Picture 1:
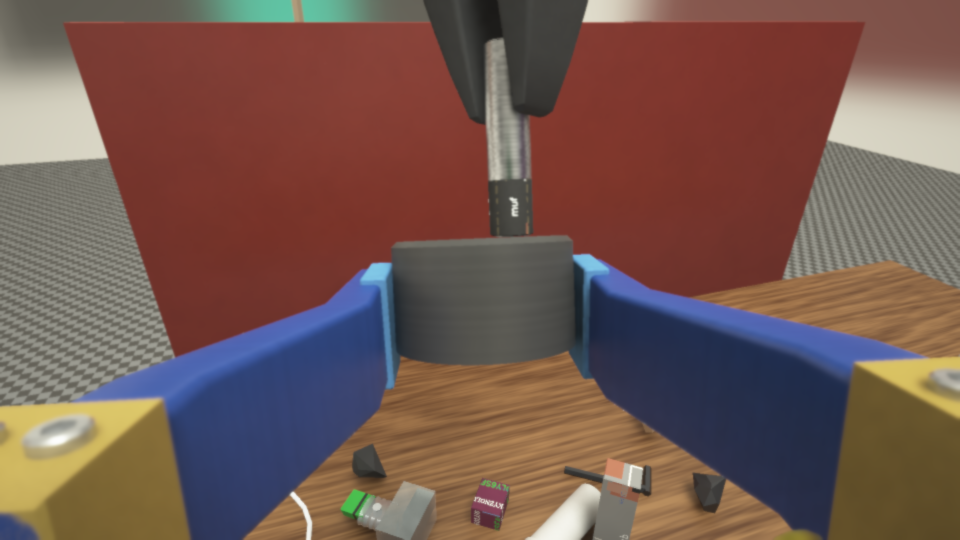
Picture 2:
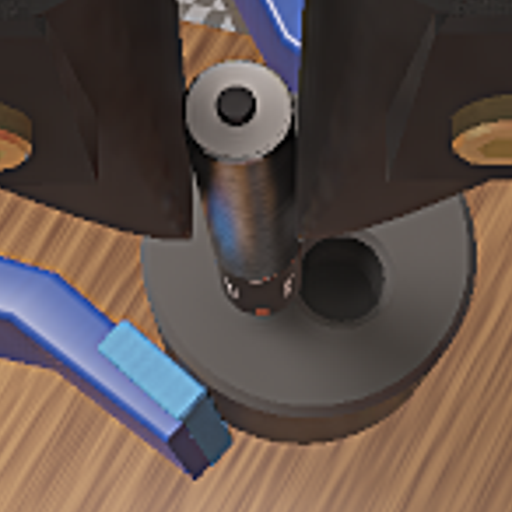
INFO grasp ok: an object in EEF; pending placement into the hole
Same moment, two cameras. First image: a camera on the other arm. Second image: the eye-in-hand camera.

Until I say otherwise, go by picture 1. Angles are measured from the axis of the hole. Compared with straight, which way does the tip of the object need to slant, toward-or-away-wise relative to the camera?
Toward the camera
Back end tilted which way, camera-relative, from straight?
Toward the camera.
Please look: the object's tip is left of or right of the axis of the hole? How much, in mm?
right, 8 mm
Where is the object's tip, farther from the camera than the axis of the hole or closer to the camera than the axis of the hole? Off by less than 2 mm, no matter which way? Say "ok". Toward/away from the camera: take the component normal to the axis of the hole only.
closer
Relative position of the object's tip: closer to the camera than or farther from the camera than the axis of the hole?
closer
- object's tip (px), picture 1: (511, 235)
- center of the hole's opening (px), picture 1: (480, 238)
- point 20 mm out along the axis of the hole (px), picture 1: (477, 160)
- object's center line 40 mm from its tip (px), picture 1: (505, 62)
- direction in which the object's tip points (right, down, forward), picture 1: [0.04, 0.99, 0.15]
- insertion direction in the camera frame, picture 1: [0.04, 1.00, 0.06]
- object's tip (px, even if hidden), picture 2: (261, 277)
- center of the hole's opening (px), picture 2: (341, 276)
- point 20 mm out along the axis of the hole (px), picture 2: (355, 225)
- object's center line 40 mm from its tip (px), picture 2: (239, 130)
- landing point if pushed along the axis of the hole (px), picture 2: (261, 278)
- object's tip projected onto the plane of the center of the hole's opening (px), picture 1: (511, 237)
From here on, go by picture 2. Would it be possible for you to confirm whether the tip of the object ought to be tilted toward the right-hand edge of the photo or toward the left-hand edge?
It ought to be tilted toward the left-hand edge.
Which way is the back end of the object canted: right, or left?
It's canted left.
